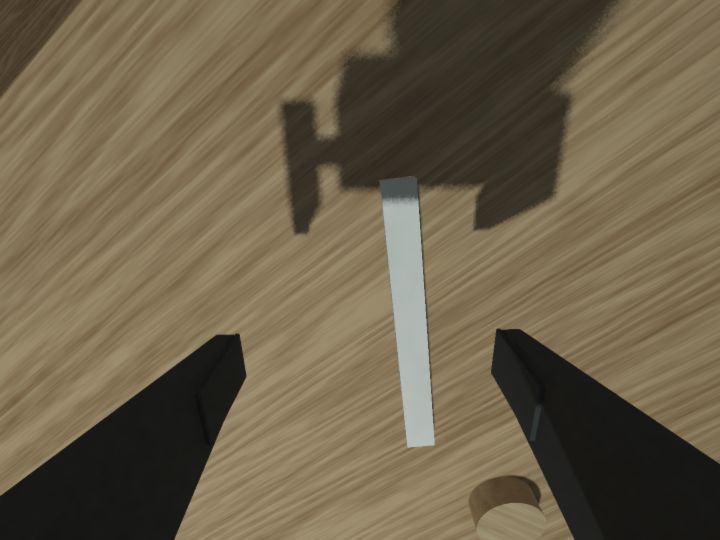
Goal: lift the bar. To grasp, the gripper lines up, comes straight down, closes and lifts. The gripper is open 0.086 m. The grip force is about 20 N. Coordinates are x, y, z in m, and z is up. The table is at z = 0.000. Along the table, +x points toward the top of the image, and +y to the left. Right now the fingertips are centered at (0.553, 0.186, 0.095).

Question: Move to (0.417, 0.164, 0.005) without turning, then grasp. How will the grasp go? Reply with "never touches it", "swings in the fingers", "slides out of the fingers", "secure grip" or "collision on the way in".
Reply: secure grip

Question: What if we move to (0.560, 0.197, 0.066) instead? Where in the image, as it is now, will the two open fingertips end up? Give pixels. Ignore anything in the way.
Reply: (239, 301) and (444, 297)

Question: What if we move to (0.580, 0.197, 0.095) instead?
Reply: (199, 283) and (469, 277)
